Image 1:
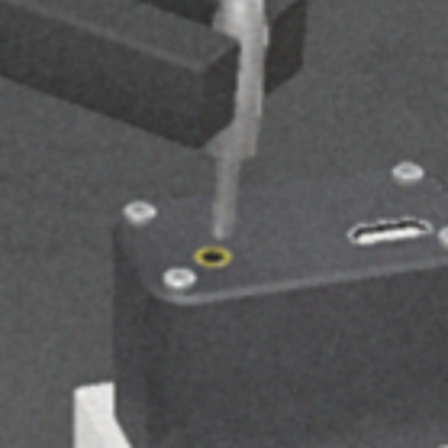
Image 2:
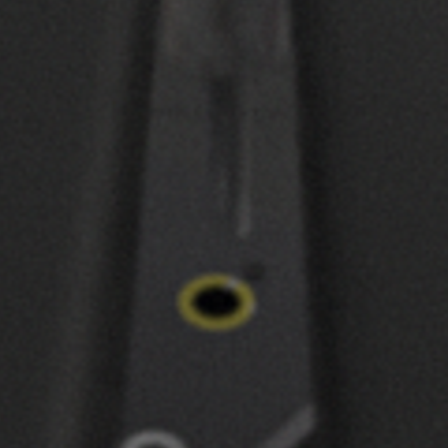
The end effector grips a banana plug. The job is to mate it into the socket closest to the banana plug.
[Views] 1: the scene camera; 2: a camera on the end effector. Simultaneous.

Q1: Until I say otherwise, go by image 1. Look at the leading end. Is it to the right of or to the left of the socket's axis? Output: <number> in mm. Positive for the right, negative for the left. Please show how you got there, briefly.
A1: Leading end at (222, 235), socket at (212, 257)
Gap along the axis ≈ 5.5 mm
Pushed straight in, it lands at (221, 262)
Its miss has a component of 8.7 px to the right
Scale that way ≈ 5.61 px/mm
Offset = 8.7 / 5.61 = 1.6 mm
=> 1.6
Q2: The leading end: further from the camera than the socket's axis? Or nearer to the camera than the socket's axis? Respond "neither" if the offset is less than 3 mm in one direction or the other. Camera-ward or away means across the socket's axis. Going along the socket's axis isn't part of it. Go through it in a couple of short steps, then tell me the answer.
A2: Image 1: leading end at (222, 235), socket at (212, 257)
Image 2: leading end at (226, 232), socket at (216, 302)
Let g be the gap along the axis, d the offset away from image 1's camera, and s the offset to the right in image 1
s ≈ 1.5 mm
In image 1 it looks 3.8 mm out along the axis: 0.86 g + 0.51 d = 3.8
In image 2 it looks 0.8 mm across the axis (right is positive): -0.86 d - 0.51 s = 0.8
Solving: g = 5.5 mm, d = -1.8 mm
=> neither
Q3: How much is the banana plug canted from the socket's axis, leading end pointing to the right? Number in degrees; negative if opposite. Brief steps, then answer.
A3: Leading end at (222, 235)
30 mm back along its center line: (235, 85)
If it were straight, that would be at (225, 83)
The difference has a component of 10.1 px to the right
At about 5.79 px/mm, that's 10.1 / 5.79 = 1.7 mm
Its tail end leans asin(1.7 / 30) = 3° that way, so its leading end points to the left
=> -3
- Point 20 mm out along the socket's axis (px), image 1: (214, 157)
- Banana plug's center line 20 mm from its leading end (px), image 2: (226, 23)
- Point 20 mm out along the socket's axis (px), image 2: (220, 104)
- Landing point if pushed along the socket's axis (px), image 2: (225, 284)
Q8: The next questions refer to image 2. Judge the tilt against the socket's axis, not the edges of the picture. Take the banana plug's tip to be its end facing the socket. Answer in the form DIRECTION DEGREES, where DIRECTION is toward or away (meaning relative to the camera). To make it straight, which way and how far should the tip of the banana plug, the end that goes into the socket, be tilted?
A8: away 3
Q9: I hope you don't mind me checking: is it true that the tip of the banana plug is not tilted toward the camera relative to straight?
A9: No
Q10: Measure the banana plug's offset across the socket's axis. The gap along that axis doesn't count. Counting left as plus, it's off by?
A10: -0.7 mm
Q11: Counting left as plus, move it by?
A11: 0.7 mm
